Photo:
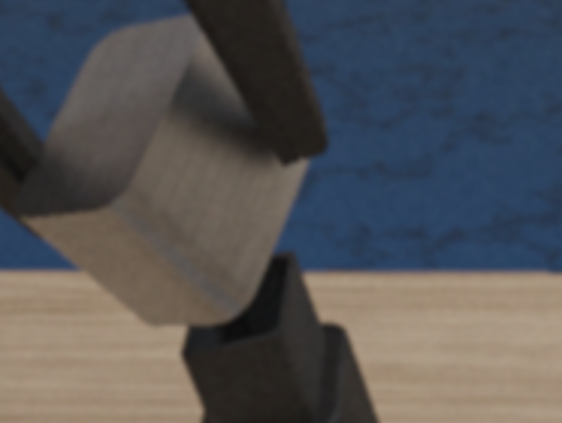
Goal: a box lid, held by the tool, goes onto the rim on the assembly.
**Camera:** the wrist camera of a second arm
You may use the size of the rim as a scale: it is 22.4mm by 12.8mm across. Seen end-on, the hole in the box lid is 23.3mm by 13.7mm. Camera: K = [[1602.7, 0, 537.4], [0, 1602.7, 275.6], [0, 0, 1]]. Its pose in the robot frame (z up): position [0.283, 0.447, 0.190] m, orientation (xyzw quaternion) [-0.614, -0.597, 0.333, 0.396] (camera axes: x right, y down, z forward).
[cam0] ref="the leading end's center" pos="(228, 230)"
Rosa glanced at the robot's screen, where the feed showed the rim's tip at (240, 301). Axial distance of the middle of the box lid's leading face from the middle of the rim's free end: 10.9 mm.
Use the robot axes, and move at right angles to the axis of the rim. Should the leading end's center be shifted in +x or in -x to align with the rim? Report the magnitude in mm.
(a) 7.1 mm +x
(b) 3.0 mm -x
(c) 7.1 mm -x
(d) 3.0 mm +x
b

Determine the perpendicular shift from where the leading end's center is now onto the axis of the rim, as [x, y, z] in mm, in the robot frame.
[-3.0, -2.5, -0.8]

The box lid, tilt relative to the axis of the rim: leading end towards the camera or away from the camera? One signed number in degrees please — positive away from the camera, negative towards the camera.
+14

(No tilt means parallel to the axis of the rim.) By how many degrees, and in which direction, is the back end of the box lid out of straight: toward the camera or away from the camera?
14°, toward the camera

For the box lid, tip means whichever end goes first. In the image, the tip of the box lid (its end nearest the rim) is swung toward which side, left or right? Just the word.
right

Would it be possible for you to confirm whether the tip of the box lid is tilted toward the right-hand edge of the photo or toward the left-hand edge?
It is tilted toward the right-hand edge.

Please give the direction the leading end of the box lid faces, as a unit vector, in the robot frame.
[-0.32, 0.53, -0.78]

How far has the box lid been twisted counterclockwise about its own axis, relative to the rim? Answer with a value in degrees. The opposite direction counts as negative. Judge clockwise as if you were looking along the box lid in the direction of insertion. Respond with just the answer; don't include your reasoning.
-28

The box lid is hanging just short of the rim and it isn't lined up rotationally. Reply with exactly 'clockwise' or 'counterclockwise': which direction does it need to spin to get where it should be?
counterclockwise

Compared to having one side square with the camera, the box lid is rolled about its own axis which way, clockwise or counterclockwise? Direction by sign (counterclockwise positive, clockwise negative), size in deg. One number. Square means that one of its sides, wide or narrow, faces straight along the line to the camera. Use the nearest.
+35

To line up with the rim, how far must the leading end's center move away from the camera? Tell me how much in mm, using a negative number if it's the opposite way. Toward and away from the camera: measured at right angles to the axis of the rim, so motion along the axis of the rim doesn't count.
+3.6

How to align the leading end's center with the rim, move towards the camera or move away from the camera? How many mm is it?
3.6 mm away

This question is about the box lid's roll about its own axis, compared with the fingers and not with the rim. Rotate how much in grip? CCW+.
+27°

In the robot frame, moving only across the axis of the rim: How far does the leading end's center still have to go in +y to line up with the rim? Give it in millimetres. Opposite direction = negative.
-2.5
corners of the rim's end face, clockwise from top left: (200, 271), (296, 247), (283, 335), (177, 361)
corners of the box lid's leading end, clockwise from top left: (213, 147), (322, 132), (244, 323), (131, 330)
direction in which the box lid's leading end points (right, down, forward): [0.46, 0.56, 0.69]
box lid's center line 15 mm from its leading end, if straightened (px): (183, 115)
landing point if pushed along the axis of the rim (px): (258, 308)
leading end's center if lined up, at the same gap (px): (209, 224)
